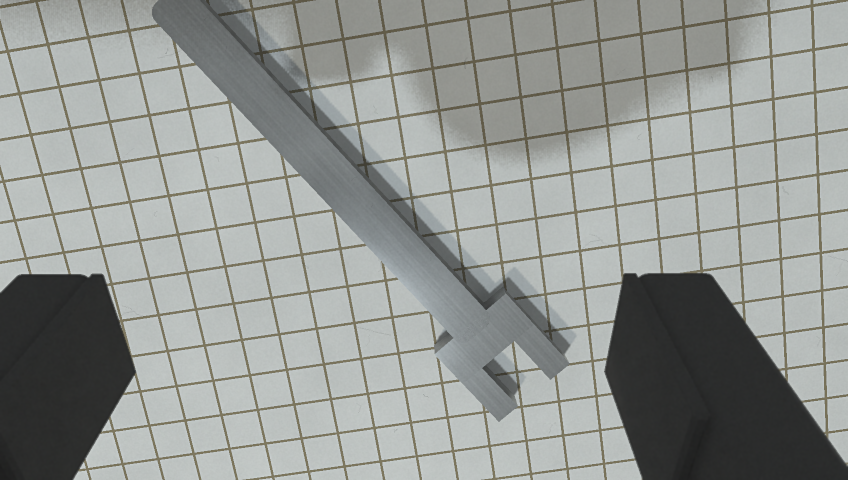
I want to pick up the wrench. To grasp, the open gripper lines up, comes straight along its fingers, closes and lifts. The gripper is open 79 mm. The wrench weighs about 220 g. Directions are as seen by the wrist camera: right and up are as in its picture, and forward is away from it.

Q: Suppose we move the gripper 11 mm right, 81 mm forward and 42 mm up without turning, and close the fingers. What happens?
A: The fingers miss it, and close on air.

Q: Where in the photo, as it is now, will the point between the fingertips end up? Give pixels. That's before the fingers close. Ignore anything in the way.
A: (430, 143)

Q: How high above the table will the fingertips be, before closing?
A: 32 mm

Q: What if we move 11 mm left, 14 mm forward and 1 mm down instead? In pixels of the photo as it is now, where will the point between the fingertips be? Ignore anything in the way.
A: (311, 317)

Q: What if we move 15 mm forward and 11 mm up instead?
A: (374, 255)
